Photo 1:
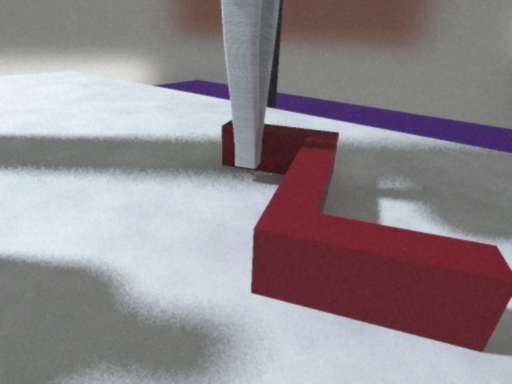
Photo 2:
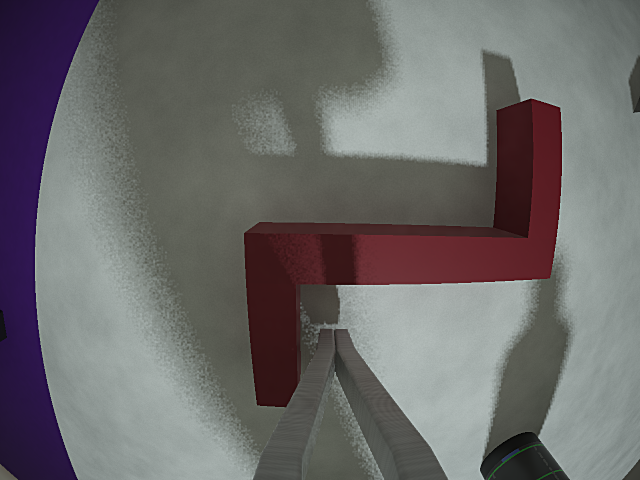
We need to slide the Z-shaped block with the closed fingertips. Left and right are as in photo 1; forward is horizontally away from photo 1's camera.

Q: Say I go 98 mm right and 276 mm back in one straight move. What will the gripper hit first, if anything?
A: The Z-shaped block
